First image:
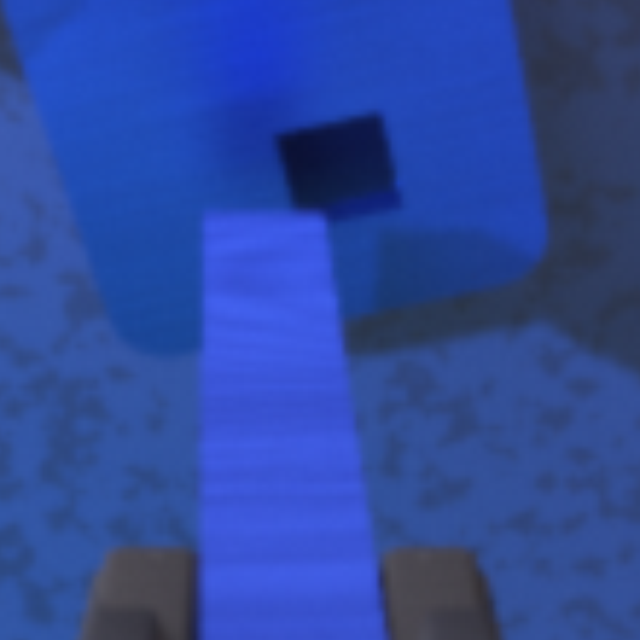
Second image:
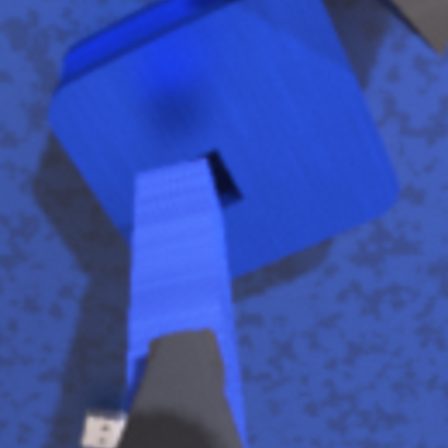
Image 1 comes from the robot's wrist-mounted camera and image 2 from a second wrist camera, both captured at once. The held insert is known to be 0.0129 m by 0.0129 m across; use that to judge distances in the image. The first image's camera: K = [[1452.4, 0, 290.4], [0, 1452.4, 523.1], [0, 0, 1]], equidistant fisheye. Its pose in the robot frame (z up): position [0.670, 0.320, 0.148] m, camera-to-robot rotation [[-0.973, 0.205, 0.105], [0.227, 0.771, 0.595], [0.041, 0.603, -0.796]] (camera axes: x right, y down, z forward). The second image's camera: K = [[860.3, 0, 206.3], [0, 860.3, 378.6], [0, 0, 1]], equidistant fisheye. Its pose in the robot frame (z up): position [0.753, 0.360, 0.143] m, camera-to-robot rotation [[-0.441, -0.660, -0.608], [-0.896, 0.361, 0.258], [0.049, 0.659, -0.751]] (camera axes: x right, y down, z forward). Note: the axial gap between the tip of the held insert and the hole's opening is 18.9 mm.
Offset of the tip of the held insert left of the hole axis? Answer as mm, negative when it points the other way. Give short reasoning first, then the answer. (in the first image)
Tip at (263, 262), hole at (339, 171)
Gap along the axis ≈ 18.9 mm
Pushed straight in, it lands at (259, 193)
Its miss has a component of 81.6 px left
Scale that way ≈ 8.24 px/mm
Offset = 81.6 / 8.24 = 9.9 mm
So: 9.9
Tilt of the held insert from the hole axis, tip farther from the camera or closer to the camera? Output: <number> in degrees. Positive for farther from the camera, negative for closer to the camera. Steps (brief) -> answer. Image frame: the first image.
Tip at (263, 262)
50 mm back along its center line: (282, 543)
If it were straight, that would be at (279, 540)
The difference has a component of 3.6 px farther from the camera
At about 9.65 px/mm, that's 3.6 / 9.65 = 0.4 mm
Its back end leans asin(0.4 / 50) = 0° that way
So: 0
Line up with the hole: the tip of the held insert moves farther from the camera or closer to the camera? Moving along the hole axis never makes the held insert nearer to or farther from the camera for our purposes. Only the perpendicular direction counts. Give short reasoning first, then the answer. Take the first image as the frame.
The first image: tip at (263, 262), hole at (339, 171)
The second image: tip at (179, 194), hole at (201, 187)
Let g be the gap along the axis, d the offset away from the first image's camera, and s the offset to the right in the first image
s ≈ -9.9 mm
In the first image it looks 8.5 mm out along the axis: 0.4 g + 0.91 d + 0.06 s = 8.5
In the second image it looks -4.1 mm across the axis (right is positive): -0.97 d + 0.25 s = -4.1
Solving: g = 18.9 mm, d = 1.7 mm
So: Closer
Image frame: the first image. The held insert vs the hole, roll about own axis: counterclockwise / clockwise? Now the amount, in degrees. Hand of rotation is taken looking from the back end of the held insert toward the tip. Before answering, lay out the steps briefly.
Across its tip, its midline runs from (209, 264) to (317, 261)
Matched to the hole, that would run from (211, 274) to (316, 250)
So it's rolled about 13° clockwise
So: Clockwise, 13 deg
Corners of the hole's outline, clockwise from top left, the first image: (273, 134), (382, 110), (403, 208), (298, 231)
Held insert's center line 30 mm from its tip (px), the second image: (183, 290)
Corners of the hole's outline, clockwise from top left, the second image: (158, 175), (216, 148), (244, 199), (187, 224)
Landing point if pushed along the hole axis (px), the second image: (177, 149)
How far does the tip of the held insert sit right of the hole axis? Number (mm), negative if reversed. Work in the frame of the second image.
-4.4
